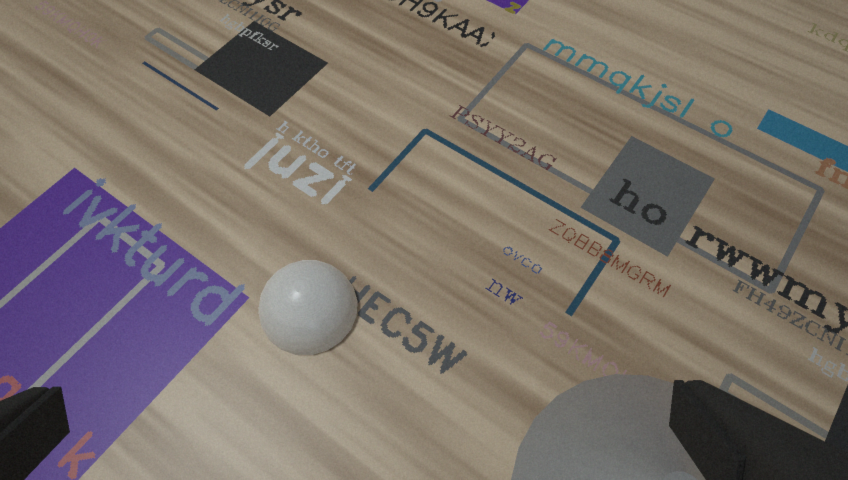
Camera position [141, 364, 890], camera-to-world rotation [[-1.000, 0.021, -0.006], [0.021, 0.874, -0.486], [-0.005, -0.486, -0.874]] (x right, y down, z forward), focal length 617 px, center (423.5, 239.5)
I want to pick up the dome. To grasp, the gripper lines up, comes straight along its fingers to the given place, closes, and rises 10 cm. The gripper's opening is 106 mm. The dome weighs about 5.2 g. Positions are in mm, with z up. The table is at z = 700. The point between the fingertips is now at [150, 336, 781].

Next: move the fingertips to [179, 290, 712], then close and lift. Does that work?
No
